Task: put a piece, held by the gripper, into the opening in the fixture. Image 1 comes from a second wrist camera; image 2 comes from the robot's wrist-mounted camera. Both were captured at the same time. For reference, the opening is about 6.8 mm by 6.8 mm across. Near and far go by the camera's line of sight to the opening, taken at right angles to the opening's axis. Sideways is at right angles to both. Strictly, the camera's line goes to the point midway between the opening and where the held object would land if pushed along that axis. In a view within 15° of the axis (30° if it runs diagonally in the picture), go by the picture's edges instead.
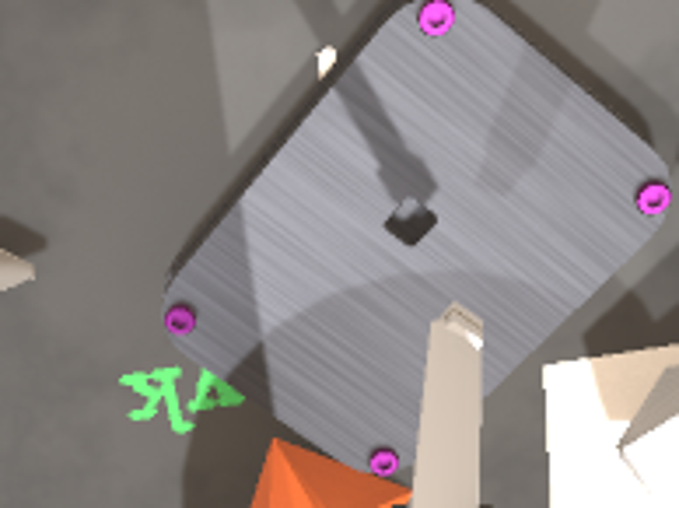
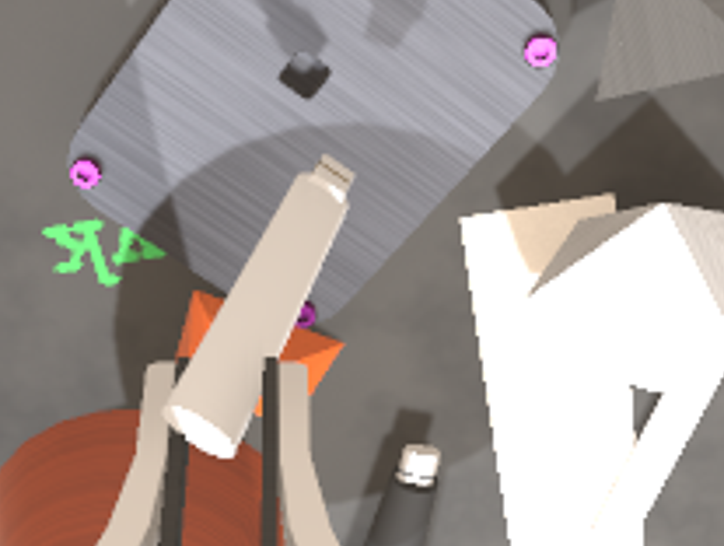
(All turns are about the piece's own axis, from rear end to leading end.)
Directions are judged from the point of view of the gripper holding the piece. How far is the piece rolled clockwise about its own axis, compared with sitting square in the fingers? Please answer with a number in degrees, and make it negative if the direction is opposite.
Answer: 32
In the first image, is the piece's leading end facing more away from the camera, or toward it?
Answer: Away
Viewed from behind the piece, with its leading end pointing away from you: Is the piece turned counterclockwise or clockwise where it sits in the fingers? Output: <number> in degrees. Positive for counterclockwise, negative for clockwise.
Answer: -32
